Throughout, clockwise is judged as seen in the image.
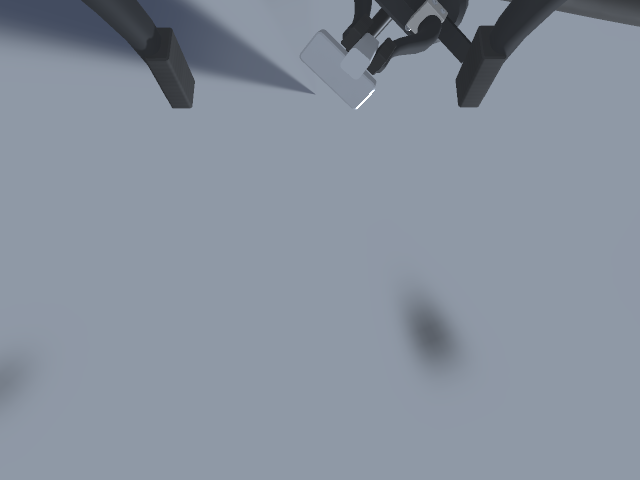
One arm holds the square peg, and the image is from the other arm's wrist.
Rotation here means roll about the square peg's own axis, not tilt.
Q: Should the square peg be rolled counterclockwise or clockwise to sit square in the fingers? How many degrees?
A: 4 degrees clockwise
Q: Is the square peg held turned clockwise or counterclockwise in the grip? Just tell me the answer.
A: counterclockwise
